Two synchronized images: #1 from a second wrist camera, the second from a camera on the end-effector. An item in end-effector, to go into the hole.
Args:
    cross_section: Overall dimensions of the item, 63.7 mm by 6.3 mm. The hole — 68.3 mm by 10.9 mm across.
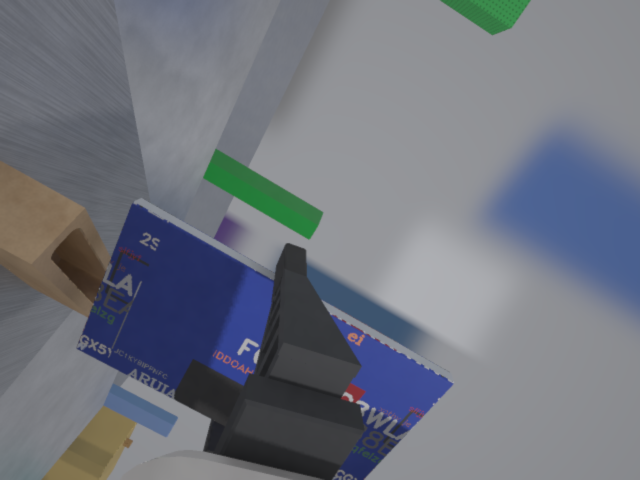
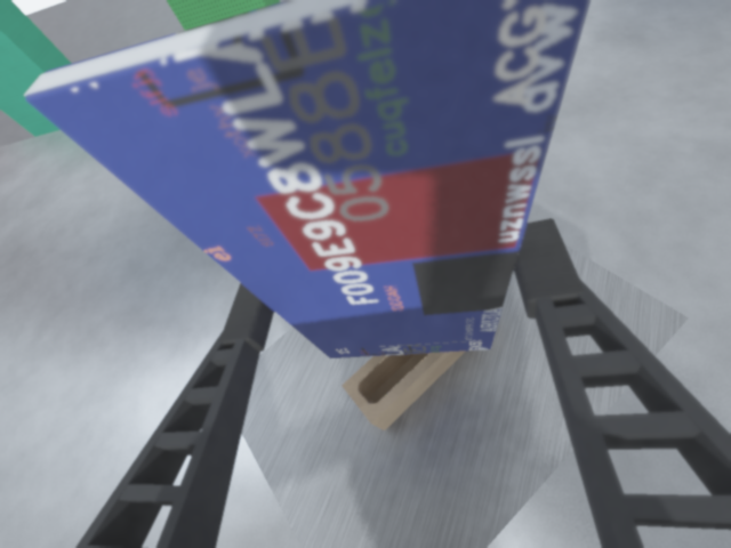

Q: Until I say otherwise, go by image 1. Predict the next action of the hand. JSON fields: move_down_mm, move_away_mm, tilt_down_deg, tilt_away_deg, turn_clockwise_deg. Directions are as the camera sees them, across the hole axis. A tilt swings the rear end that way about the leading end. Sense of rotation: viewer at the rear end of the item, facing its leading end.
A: {"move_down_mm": 2.0, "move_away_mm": 8.6, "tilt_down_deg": 0, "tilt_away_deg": 0, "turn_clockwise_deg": -40}
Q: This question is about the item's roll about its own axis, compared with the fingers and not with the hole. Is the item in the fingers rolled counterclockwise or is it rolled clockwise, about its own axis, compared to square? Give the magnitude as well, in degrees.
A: Clockwise, 1°
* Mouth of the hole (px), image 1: [91, 277]
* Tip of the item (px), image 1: [106, 278]
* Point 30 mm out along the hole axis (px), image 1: [167, 318]
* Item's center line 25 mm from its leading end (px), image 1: [173, 314]
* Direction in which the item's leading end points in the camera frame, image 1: [-0.86, -0.50, -0.08]
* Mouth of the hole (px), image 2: [424, 338]
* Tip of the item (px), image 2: [405, 346]
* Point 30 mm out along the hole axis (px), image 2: [417, 310]
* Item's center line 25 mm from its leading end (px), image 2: [396, 324]
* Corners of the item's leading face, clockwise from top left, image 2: [329, 344], [488, 333], [491, 349], [329, 359]
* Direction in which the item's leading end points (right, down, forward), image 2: [0.23, 0.48, 0.85]
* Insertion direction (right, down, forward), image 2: [0.23, 0.48, 0.84]
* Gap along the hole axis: 7.4 mm
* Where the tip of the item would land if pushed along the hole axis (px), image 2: [408, 352]
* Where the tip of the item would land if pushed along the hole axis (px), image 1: [86, 267]
